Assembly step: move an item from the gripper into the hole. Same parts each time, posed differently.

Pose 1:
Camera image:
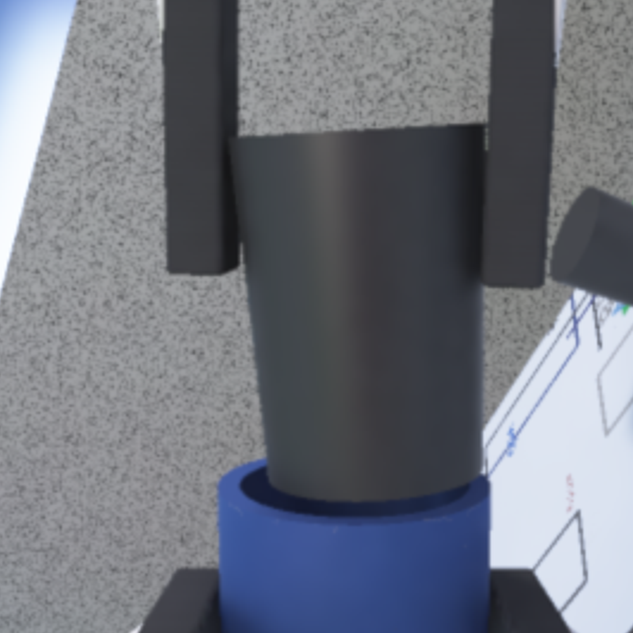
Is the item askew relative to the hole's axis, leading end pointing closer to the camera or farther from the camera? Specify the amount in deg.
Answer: Closer, 1°

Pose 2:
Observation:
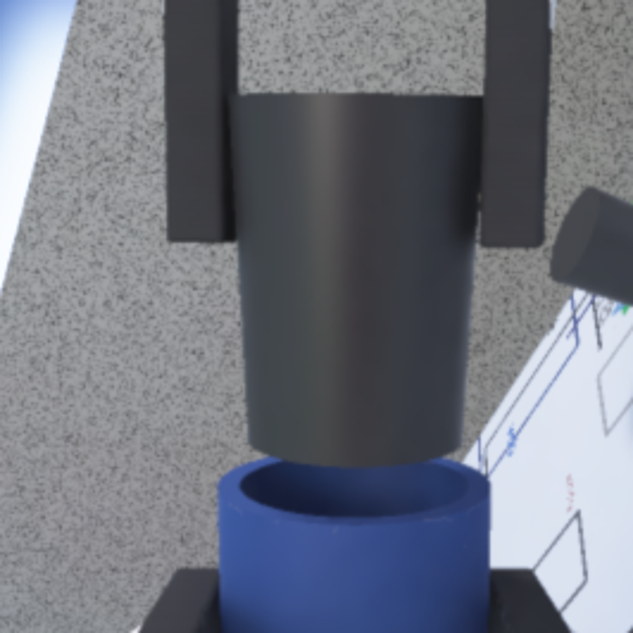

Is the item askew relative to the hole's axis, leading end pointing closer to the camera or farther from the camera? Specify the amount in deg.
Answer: 0°

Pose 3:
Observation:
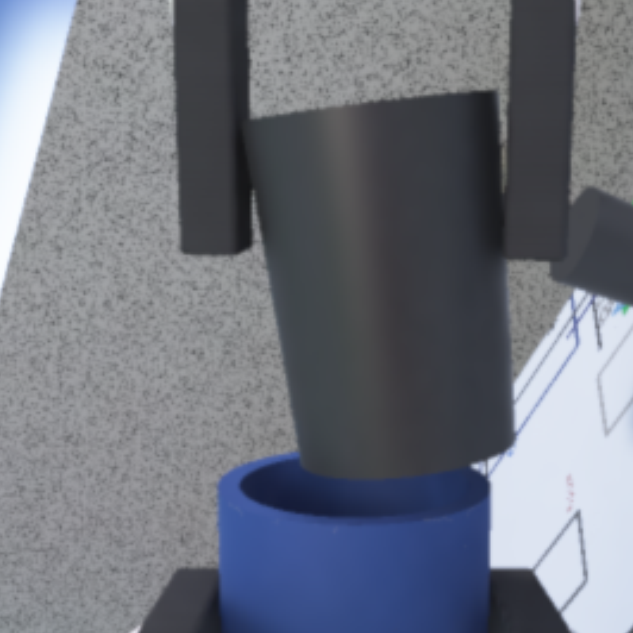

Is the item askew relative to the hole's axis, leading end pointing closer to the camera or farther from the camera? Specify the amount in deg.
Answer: Closer, 1°

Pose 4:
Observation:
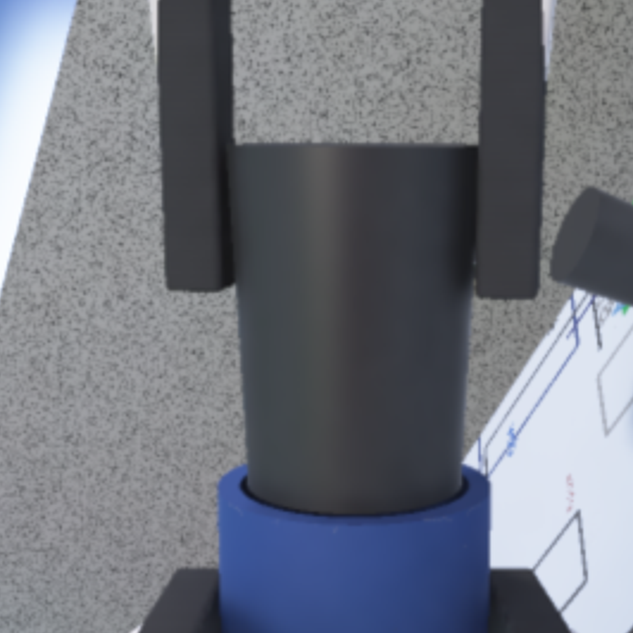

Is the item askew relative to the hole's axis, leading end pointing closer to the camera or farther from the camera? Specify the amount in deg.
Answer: 0°

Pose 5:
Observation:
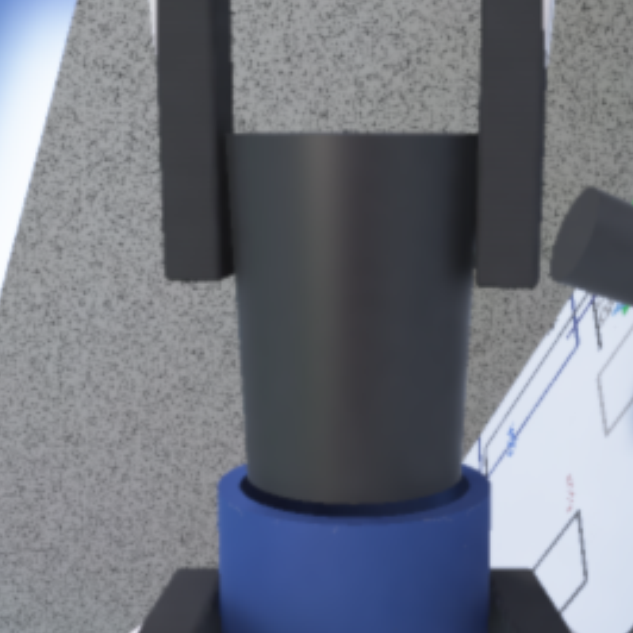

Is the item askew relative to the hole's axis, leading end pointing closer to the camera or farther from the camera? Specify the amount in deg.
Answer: 0°

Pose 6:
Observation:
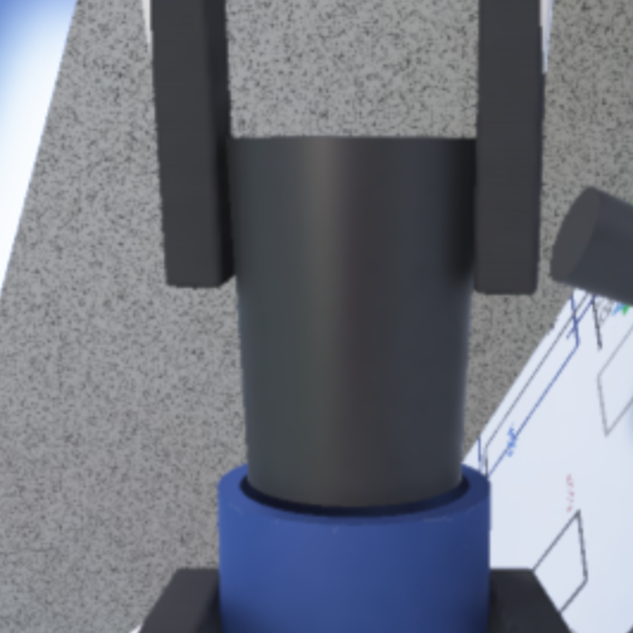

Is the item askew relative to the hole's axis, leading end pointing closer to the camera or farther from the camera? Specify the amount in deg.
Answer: 0°

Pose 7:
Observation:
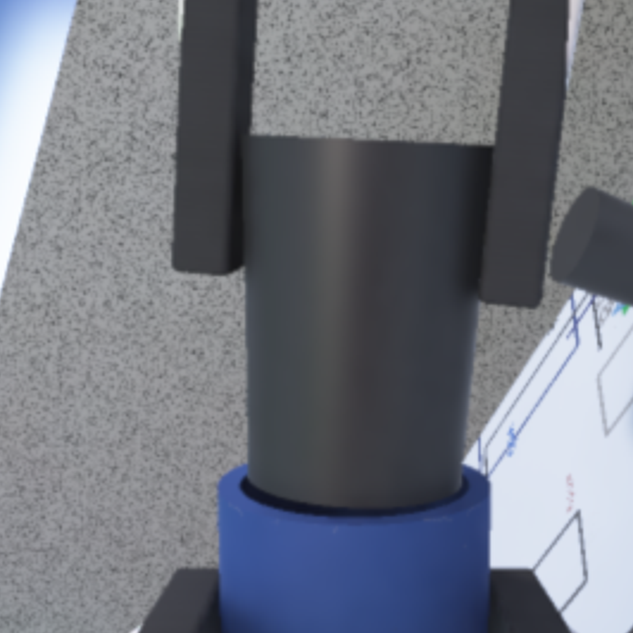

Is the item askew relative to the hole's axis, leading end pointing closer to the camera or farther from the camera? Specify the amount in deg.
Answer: Closer, 1°

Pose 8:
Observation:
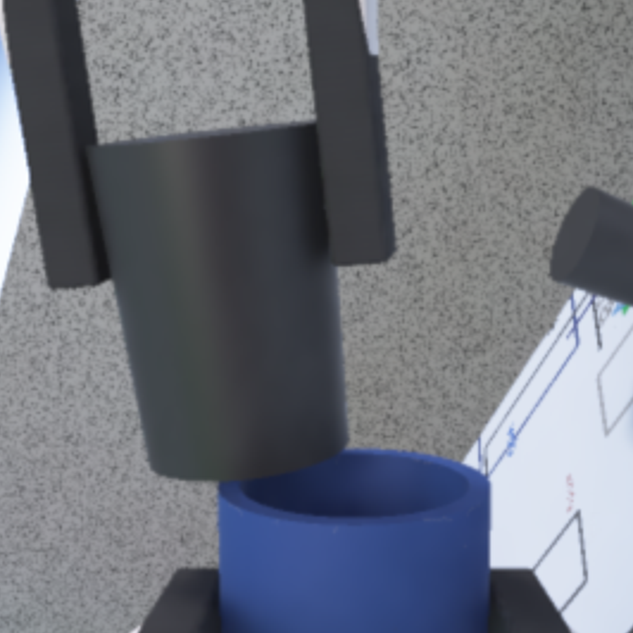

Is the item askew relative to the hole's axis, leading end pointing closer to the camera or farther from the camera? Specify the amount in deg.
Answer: Farther, 1°
